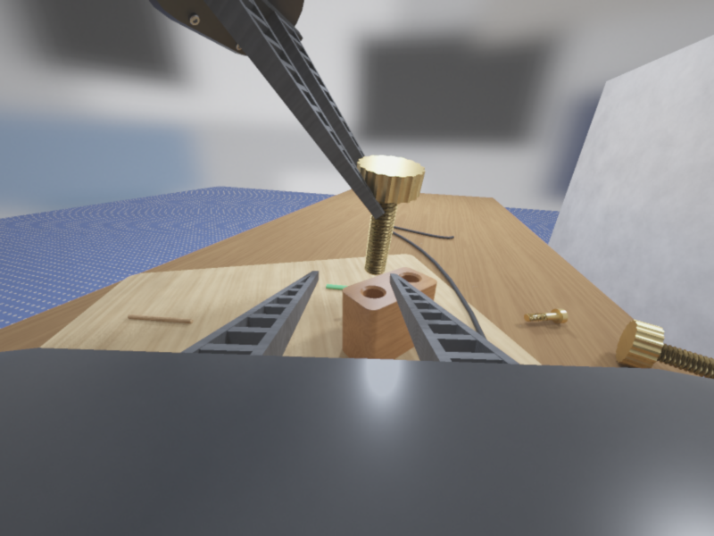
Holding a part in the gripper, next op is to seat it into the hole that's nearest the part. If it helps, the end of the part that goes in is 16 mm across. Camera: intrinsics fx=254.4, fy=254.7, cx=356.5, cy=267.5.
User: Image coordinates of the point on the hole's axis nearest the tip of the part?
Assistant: (374, 269)
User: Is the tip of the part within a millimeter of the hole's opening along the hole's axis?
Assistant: no
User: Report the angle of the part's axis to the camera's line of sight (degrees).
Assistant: 52°
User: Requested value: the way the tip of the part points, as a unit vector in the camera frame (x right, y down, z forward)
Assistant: [-0.08, 0.78, 0.62]
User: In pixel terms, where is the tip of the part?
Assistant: (374, 269)
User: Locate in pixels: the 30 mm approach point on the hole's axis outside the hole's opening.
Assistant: (375, 255)
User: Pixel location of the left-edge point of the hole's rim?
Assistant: (362, 291)
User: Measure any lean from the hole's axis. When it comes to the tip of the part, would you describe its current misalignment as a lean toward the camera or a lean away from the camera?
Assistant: Away
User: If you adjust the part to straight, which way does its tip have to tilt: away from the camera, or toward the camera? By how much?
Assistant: Toward the camera, 13 degrees
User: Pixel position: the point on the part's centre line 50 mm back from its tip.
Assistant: (384, 206)
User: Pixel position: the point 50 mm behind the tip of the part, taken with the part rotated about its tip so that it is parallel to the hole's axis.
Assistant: (378, 200)
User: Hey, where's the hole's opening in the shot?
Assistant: (373, 291)
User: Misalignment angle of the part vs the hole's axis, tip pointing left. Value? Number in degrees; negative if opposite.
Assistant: 5
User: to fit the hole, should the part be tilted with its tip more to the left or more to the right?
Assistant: right
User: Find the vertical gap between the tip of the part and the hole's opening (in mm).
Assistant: 19.2 mm
